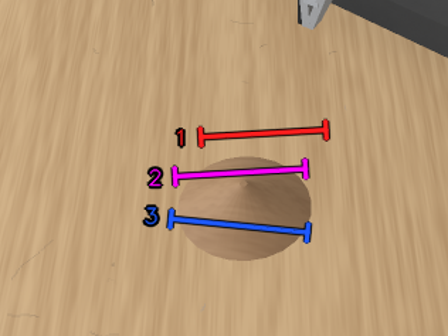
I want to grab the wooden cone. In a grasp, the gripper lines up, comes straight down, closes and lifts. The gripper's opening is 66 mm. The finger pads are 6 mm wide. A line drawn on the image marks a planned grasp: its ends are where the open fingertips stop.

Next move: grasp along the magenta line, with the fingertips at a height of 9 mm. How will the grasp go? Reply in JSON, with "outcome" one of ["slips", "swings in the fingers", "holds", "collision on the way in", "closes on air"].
{"outcome": "slips"}
